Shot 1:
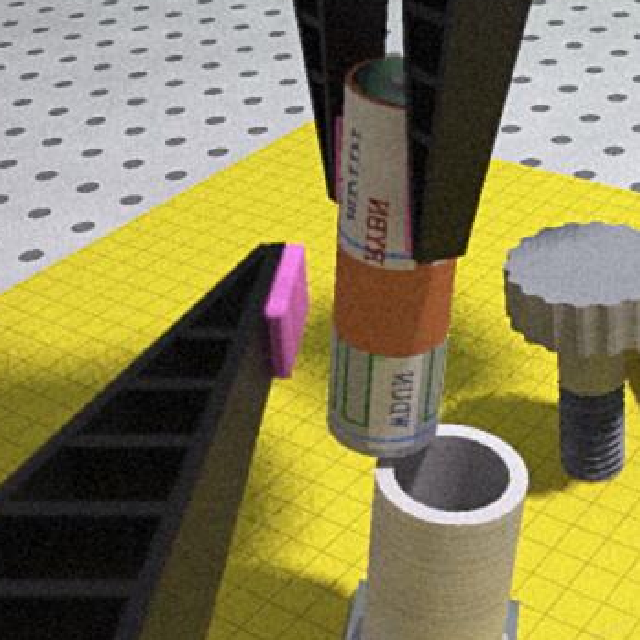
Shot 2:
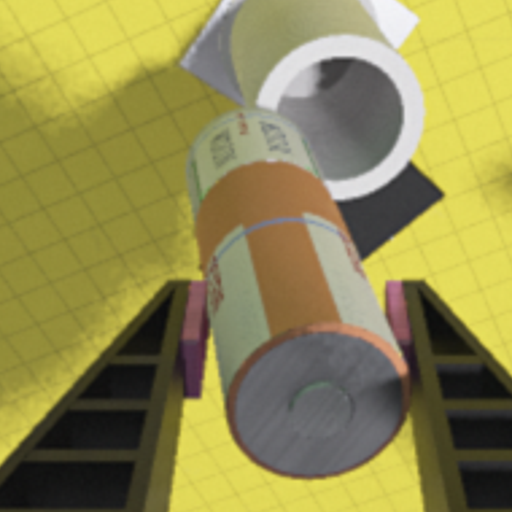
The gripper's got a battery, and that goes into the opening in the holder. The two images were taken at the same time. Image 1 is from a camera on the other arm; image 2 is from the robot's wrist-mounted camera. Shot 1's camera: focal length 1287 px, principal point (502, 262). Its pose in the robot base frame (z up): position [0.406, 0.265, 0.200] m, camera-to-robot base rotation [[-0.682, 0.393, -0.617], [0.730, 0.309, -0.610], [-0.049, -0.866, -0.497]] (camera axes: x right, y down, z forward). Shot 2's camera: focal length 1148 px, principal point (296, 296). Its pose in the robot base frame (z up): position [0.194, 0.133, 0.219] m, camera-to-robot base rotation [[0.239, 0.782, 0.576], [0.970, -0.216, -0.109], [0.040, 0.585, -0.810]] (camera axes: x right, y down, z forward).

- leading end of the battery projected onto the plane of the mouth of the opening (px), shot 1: (381, 433)
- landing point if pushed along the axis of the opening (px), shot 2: (248, 162)
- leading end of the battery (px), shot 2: (249, 167)
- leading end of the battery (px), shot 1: (382, 423)
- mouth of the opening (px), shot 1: (451, 472)
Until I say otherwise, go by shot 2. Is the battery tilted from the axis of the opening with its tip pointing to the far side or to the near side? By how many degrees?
0 degrees
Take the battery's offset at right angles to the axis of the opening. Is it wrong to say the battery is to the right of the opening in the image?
Yes
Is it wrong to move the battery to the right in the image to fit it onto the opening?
No
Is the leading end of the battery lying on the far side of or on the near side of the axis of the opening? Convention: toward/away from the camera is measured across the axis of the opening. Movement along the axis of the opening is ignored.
far side
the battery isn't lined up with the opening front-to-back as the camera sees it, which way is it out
back, away from the camera
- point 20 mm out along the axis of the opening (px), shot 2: (362, 165)
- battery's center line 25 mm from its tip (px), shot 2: (268, 233)
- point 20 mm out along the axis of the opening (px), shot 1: (462, 384)
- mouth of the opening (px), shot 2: (339, 120)
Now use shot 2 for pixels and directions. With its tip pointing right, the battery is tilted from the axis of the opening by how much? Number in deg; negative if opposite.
0
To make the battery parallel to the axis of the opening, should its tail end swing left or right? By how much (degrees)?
0 degrees
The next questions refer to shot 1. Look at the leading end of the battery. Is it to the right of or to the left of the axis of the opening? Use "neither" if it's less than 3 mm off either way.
left
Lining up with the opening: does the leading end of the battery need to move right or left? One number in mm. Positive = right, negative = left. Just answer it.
13.8
